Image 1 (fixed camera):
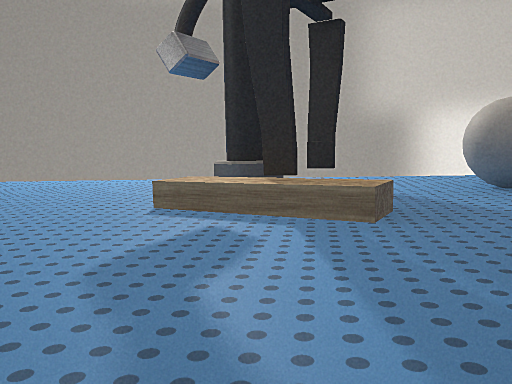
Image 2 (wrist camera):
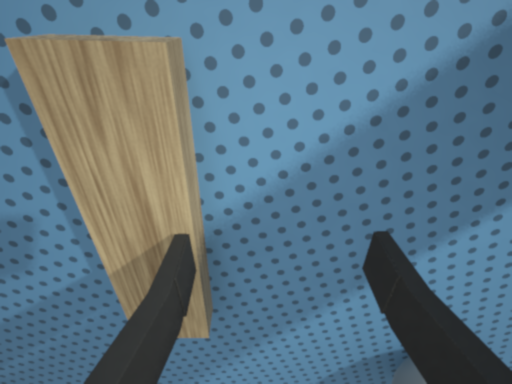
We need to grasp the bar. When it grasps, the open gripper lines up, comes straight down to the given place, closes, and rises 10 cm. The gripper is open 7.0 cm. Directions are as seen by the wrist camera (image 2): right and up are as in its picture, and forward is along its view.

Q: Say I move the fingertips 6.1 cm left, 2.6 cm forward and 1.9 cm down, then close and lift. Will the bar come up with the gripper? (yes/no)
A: yes
